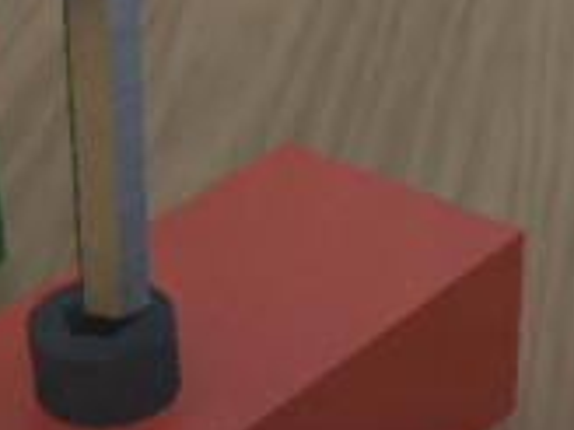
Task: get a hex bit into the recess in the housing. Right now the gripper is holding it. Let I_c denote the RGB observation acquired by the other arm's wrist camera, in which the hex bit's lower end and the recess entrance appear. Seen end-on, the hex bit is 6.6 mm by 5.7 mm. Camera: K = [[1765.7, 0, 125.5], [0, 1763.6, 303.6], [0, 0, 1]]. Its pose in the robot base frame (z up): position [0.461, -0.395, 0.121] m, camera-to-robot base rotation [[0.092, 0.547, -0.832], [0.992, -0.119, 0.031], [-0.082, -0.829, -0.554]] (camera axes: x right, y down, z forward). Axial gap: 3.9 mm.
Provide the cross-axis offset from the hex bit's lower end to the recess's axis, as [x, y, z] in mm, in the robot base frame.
[-4.1, -1.3, 0.0]
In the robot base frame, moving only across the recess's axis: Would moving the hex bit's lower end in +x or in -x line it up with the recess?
-x
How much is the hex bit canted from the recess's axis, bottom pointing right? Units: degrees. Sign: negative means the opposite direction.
-2.7
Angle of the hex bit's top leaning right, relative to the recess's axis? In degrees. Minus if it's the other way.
2.7
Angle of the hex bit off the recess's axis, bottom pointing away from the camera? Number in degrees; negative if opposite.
0.0
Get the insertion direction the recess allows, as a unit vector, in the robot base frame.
[0.00, 0.00, -1.00]
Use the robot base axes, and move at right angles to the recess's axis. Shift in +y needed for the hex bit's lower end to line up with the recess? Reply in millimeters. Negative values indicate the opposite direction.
-1.3
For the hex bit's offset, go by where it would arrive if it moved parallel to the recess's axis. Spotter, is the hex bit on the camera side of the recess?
Yes
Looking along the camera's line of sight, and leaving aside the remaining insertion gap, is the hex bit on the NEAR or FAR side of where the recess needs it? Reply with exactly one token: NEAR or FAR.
NEAR
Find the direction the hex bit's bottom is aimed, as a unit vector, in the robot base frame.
[0.00, -0.05, -1.00]
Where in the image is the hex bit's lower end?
(114, 301)
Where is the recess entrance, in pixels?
(100, 314)
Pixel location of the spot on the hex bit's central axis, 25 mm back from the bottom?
(102, 42)
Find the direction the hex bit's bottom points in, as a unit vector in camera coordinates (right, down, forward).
[0.03, 0.83, 0.55]
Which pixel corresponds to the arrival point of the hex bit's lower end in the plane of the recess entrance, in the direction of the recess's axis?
(118, 337)
